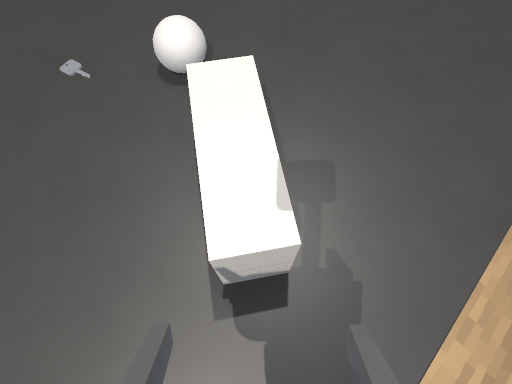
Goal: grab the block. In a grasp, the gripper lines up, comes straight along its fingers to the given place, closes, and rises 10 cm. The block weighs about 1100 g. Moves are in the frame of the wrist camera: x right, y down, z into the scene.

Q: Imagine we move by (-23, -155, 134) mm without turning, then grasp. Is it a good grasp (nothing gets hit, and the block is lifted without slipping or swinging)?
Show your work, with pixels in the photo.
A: Open fingertips: (187, 86) and (273, 85)
Their height above the table: 108 mm
Way in: clear.
Between the pads: nothing. They close 4 mm to the side of it.
Answer: No

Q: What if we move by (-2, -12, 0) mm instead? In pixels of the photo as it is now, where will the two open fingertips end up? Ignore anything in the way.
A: (166, 306) and (341, 307)

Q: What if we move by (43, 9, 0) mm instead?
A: (270, 353) and (445, 354)

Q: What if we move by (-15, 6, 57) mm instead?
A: (172, 299) and (294, 300)

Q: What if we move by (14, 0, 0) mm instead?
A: (202, 332) and (377, 334)
